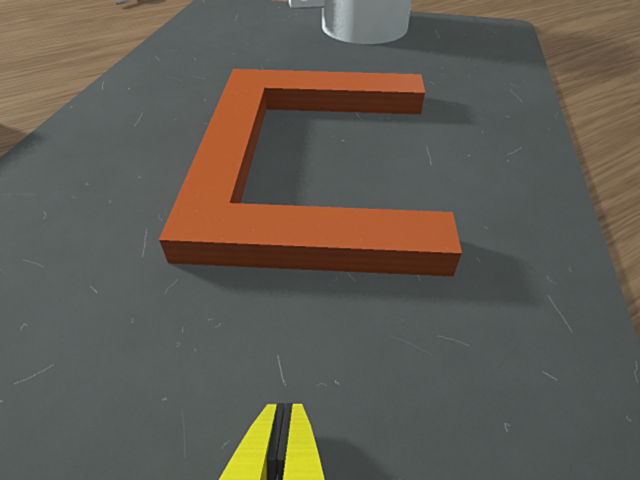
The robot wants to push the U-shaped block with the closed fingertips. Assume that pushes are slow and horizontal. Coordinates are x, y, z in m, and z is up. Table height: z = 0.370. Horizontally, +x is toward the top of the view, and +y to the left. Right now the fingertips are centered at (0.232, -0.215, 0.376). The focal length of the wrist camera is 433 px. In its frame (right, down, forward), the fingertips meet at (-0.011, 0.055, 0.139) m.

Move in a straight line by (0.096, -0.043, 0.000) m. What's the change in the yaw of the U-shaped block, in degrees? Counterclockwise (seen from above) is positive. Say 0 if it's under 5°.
15
